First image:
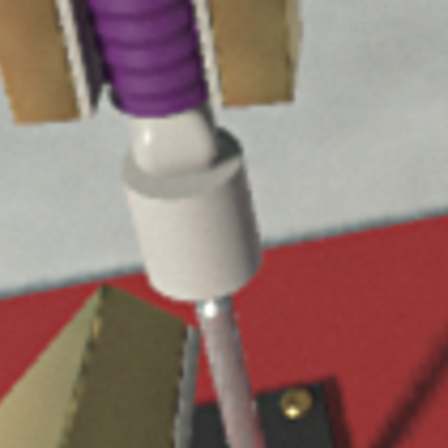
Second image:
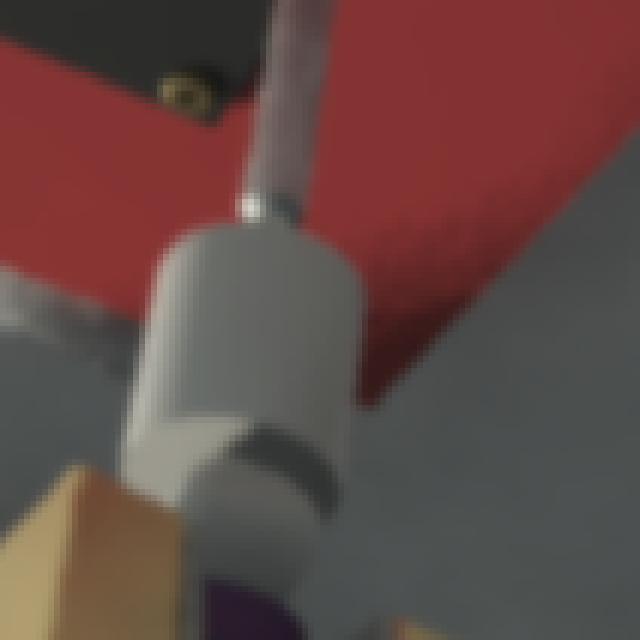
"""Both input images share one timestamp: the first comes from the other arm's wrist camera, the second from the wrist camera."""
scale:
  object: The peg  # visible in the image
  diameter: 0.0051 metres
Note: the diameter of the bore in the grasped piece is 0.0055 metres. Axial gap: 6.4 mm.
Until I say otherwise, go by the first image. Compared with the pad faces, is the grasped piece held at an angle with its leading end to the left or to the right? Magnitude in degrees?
0°

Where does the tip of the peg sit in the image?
(212, 295)

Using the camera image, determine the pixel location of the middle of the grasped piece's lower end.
(205, 262)

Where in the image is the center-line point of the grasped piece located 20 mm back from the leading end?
(178, 148)

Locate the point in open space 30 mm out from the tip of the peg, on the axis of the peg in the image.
(173, 126)

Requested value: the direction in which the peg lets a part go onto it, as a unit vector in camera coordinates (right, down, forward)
[0.10, 0.75, 0.66]

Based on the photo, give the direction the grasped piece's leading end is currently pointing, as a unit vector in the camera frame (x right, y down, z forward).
[0.10, 0.75, 0.65]

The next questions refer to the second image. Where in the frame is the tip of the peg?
(271, 223)

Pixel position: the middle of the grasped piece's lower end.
(262, 287)

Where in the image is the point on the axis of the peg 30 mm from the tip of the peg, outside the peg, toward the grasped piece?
(218, 549)

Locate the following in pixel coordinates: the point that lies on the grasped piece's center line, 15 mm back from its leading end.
(236, 448)

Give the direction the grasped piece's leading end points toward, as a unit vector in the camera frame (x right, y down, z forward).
[0.12, -0.77, 0.63]

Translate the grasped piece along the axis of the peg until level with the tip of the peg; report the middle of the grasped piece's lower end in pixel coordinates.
(272, 224)

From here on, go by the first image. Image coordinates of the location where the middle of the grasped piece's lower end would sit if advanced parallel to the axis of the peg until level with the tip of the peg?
(213, 295)
